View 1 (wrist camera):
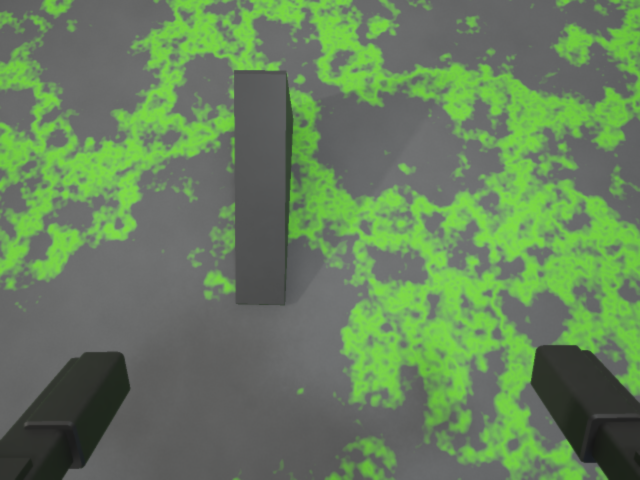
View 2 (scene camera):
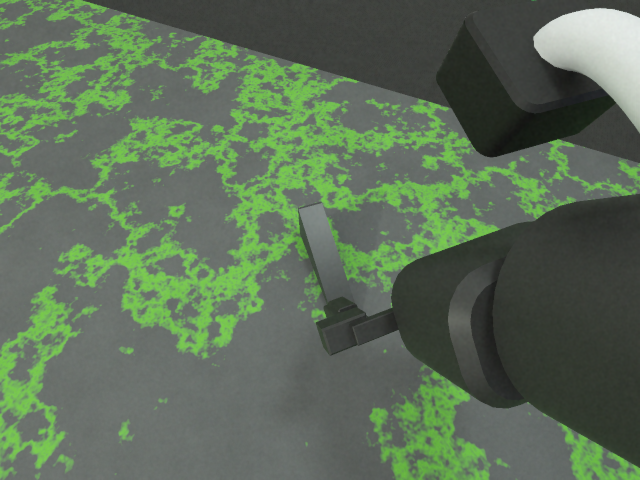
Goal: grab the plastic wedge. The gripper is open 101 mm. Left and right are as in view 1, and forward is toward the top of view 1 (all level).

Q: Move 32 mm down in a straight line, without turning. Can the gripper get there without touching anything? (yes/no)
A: yes
